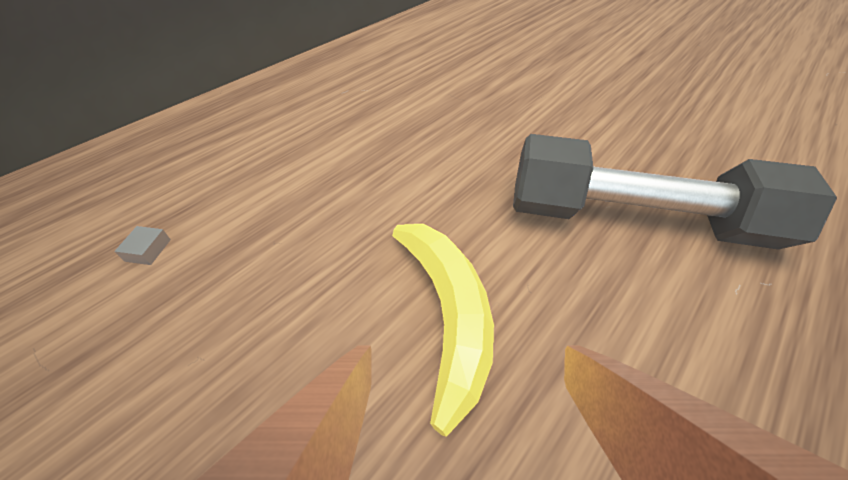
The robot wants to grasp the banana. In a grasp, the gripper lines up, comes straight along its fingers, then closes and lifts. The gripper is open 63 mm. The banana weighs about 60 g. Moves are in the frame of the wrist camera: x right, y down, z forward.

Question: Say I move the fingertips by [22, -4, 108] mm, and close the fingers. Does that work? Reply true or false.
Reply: true

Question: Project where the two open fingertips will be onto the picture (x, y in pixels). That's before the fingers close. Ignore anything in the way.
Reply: [431, 299] and [535, 299]

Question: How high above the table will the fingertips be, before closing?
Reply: 15 mm

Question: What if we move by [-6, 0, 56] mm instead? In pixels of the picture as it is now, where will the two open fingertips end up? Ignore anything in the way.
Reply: [374, 326] and [508, 326]

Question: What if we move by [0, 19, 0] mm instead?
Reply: [371, 423] and [564, 423]

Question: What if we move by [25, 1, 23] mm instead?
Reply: [444, 346] and [607, 346]
